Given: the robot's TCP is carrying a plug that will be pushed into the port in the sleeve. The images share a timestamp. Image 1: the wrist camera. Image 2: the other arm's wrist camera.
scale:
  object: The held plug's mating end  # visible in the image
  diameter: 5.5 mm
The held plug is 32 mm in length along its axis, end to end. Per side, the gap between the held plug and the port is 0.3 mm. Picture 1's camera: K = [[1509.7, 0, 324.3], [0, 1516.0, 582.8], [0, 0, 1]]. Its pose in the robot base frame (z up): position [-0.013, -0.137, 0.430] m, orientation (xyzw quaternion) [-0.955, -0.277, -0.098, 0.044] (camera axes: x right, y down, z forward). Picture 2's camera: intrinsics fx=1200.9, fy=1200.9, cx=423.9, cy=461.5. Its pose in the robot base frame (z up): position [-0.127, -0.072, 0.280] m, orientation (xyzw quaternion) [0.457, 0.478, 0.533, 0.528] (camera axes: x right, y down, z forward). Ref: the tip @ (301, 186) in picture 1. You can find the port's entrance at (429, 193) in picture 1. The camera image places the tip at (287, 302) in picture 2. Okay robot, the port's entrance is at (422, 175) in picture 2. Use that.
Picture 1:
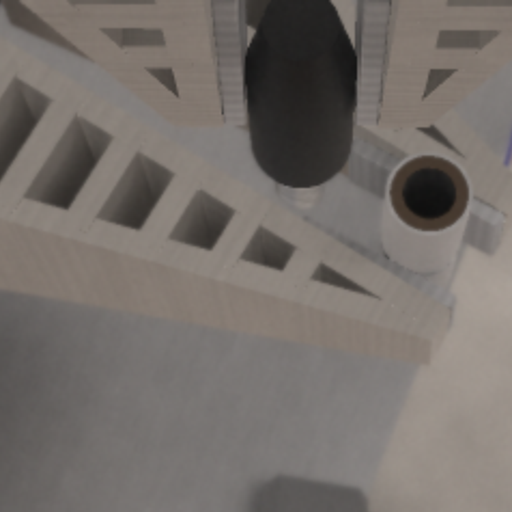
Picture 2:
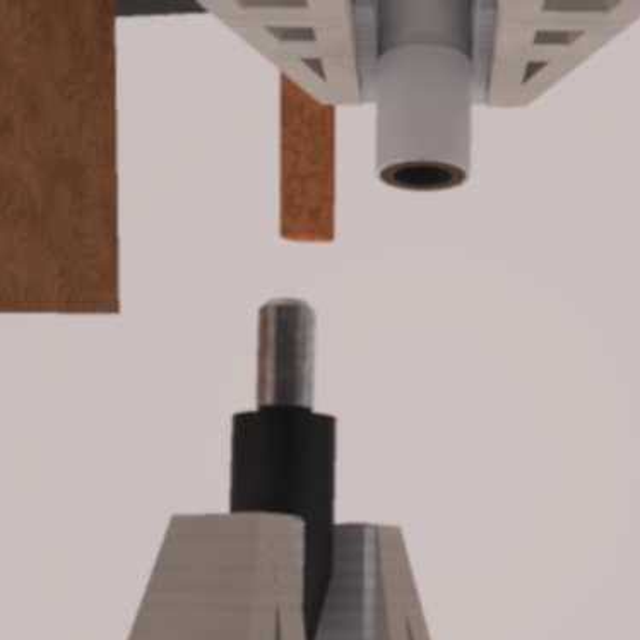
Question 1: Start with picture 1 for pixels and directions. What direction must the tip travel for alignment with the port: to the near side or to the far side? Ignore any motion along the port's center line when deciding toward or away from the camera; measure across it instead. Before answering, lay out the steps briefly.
Picture 1: tip at (301, 186), port at (429, 193)
Picture 2: tip at (287, 302), port at (422, 175)
Let g be the gap along the axis, d the offset away from picture 1's camera, and s the offset to the right in picture 1
s ≈ -13.8 mm
In picture 1 it looks -1.9 mm out along the axis: 0.4 g + 0.91 d + 0.09 s = -1.9
In picture 2 it looks 11.9 mm out along the axis: 0.94 g - 0.14 d + 0.31 s = 11.9
Solving: g = 16.1 mm, d = -7.8 mm
Answer: Far side
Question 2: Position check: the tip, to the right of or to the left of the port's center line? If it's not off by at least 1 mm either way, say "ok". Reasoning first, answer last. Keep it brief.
Tip at (301, 186), port at (429, 193)
Gap along the axis ≈ 16.0 mm
Pushed straight in, it lands at (301, 245)
Its miss has a component of 121.9 px left
Scale that way ≈ 8.82 px/mm
Offset = 121.9 / 8.82 = 13.8 mm
Answer: Left
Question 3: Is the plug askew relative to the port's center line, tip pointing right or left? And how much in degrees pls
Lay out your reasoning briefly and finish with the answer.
Tip at (301, 186)
30 mm back along its center line: (300, 38)
If it were straight, that would be at (301, 37)
The difference has a component of 0.3 px left
At about 12.06 px/mm, that's 0.3 / 12.06 = 0.0 mm
Its rear end leans asin(0.0 / 30) = 0° that way
Answer: 0°
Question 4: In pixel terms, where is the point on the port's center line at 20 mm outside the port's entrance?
(446, 112)
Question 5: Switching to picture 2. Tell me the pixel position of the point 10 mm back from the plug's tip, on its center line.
(284, 407)
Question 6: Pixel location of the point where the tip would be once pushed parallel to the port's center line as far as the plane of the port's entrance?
(291, 140)
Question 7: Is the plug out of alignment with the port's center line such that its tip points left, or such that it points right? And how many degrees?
0°
